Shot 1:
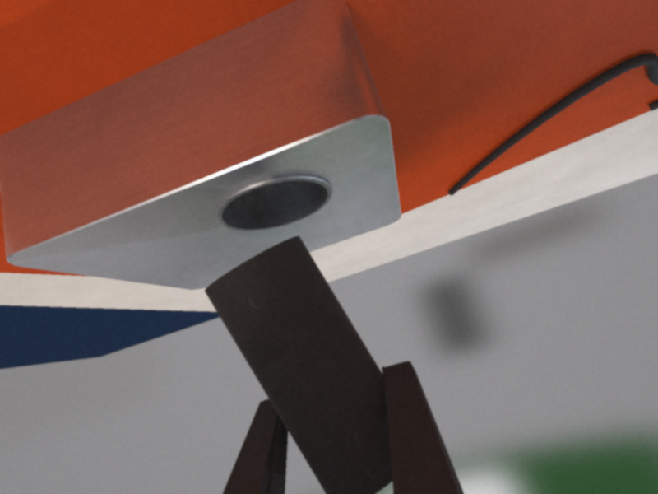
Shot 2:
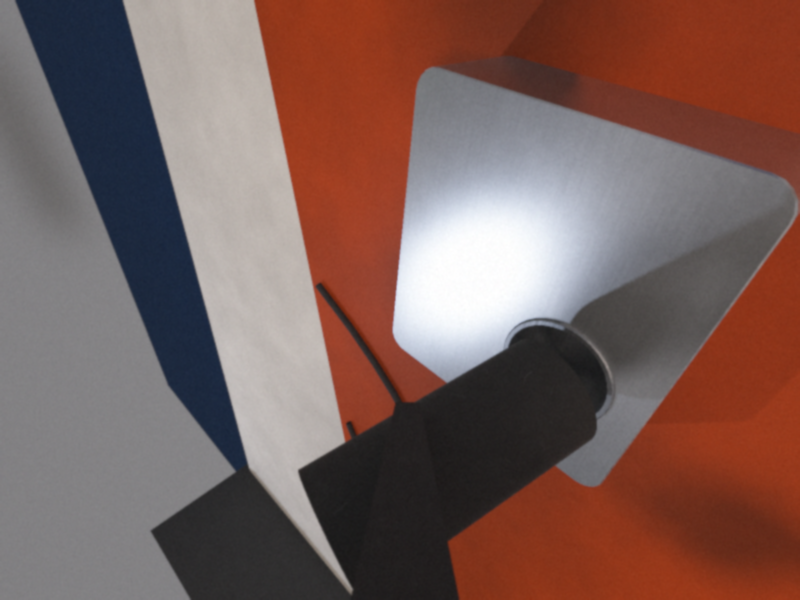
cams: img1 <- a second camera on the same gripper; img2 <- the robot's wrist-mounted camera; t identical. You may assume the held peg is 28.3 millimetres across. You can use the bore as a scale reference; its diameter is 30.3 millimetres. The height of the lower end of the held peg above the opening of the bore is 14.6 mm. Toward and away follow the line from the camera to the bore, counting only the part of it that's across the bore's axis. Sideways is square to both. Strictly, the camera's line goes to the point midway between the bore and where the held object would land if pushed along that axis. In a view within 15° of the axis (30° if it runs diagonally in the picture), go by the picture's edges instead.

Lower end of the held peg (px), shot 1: [253, 263]
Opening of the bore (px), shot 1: [276, 207]
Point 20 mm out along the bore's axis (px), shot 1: [294, 274]
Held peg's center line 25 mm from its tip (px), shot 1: [302, 344]
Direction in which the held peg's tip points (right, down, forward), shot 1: [-0.52, -0.86, 0.01]
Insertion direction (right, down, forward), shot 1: [-0.28, -0.93, 0.23]
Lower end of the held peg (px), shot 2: [550, 390]
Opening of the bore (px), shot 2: [553, 373]
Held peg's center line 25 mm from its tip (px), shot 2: [467, 443]
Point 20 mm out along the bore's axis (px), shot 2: [513, 412]
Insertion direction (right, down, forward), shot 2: [0.69, -0.42, 0.59]
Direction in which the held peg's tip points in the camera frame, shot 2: [0.85, -0.43, 0.30]
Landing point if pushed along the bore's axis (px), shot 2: [578, 361]
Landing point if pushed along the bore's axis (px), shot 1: [241, 213]

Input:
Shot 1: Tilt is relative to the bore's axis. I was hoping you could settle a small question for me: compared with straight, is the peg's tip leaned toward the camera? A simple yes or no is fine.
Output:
Yes

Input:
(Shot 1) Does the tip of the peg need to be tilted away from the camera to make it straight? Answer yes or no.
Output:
yes

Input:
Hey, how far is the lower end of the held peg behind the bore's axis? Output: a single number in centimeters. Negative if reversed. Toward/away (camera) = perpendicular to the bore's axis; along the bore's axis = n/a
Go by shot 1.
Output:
-0.17

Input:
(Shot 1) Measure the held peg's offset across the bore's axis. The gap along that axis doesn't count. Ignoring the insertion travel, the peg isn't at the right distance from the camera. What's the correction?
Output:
Move it farther from the camera.

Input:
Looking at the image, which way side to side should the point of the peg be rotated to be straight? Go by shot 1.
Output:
Right

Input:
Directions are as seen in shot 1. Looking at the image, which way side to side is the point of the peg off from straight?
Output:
Left

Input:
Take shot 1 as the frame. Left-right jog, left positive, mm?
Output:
-9.7 mm

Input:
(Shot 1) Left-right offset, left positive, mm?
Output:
9.7 mm
